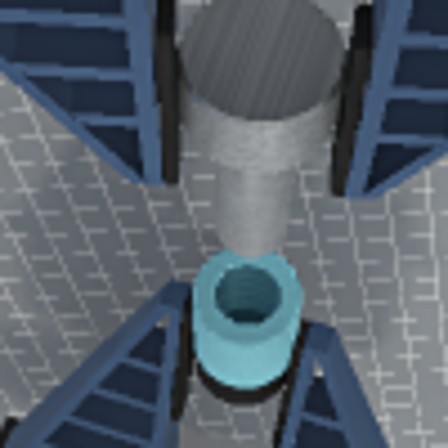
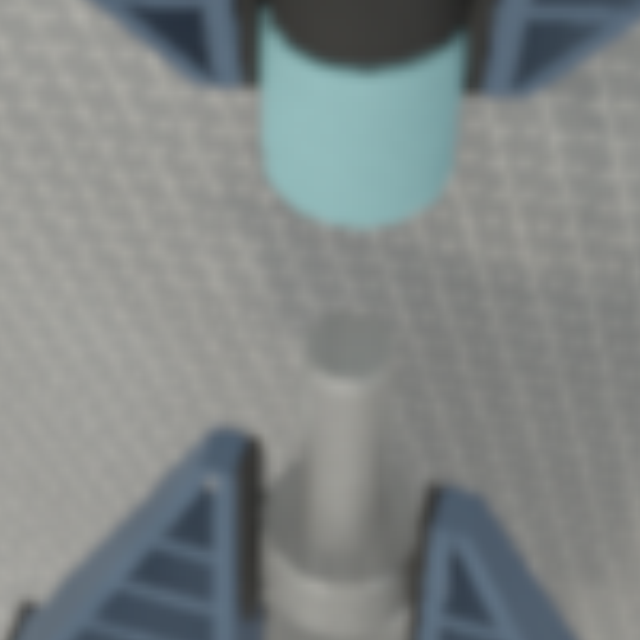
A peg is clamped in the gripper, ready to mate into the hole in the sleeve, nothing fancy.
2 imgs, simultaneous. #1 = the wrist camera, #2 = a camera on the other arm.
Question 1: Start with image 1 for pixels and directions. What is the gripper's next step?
Shift the peg 1.6 mm to the far side. Then guide it straight in.
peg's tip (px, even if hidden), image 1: (251, 227)
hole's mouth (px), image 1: (247, 293)
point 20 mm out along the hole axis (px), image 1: (251, 236)
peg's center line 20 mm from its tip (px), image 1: (255, 154)
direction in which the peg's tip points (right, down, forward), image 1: [0.00, 0.50, 0.87]
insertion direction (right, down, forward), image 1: [0.00, 0.50, 0.87]
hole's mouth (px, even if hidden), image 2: (359, 155)
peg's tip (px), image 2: (349, 346)
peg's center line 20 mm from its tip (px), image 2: (345, 459)
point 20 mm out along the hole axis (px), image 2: (353, 294)
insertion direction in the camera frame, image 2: [0.00, -0.70, -0.72]
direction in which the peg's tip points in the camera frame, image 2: [0.00, -0.70, -0.72]
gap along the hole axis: 26.3 mm
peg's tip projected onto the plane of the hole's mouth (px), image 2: (355, 168)
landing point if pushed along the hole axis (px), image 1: (246, 303)
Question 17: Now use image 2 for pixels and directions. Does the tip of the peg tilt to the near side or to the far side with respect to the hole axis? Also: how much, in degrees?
0.0°
